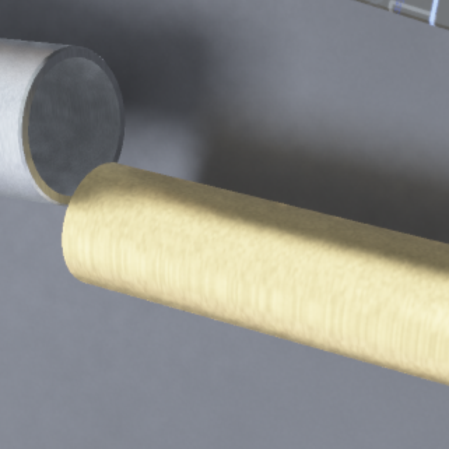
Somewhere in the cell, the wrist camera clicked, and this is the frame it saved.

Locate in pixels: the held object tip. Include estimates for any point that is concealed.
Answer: (103, 223)
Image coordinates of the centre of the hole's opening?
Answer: (76, 127)
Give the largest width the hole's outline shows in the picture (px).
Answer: 139 px
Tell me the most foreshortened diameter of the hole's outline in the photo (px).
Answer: 91 px
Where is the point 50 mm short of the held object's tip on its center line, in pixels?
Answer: (365, 292)
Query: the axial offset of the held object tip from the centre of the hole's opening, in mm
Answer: 1.1 mm
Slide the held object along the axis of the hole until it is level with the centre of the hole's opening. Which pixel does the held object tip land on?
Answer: (97, 222)
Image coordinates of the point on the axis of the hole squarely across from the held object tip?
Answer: (82, 128)
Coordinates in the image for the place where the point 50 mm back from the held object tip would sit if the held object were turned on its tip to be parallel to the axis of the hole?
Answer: (366, 266)
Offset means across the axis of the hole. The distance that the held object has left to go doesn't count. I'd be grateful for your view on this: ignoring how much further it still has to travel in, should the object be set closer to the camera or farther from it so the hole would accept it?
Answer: closer
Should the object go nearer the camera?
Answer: Yes
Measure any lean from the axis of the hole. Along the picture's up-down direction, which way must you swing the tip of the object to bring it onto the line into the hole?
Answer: Downward
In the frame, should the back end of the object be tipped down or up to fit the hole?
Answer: up
